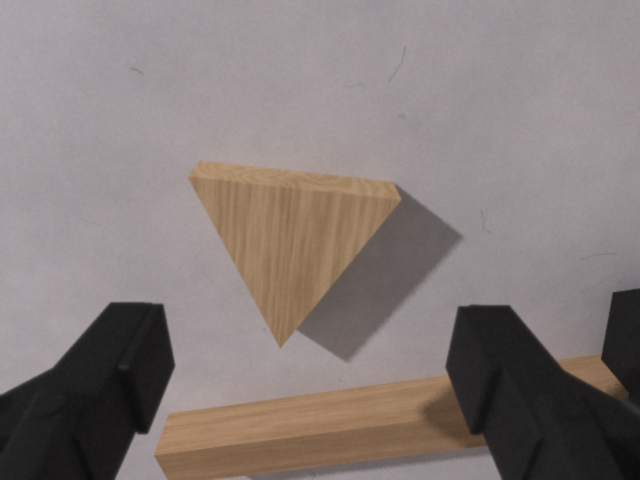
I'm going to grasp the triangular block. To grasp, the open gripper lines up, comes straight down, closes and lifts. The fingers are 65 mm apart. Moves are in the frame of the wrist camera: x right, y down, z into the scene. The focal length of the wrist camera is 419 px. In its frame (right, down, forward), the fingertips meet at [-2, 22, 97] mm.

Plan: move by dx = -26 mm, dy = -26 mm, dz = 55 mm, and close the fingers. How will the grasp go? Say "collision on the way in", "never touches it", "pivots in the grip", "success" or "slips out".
collision on the way in

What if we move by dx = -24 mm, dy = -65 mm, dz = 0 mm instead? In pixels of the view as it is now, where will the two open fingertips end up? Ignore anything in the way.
[65, 52] and [347, 57]

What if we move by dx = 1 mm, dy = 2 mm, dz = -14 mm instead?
[148, 360] and [475, 361]

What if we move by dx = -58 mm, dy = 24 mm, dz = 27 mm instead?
[5, 397] and [227, 397]

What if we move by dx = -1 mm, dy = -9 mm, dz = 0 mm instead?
[166, 297] and [446, 299]

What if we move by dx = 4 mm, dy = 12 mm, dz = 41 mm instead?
[227, 344] and [424, 345]

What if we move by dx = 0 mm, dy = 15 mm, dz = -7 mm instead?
[159, 412] and [460, 412]
